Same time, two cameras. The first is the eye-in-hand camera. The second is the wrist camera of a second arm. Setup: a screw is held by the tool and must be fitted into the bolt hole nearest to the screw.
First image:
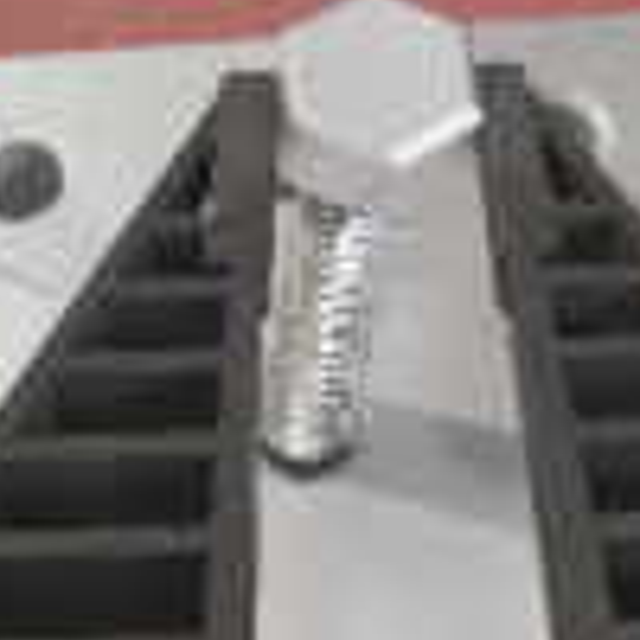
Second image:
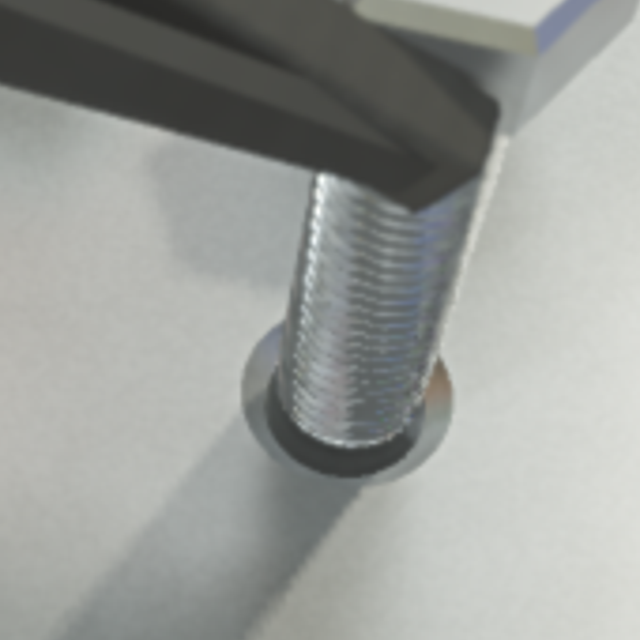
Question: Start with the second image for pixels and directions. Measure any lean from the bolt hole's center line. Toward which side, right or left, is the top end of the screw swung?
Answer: right
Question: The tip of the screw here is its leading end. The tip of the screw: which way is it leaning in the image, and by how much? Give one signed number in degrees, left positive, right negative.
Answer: 2°
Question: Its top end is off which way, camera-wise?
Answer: Toward the camera.
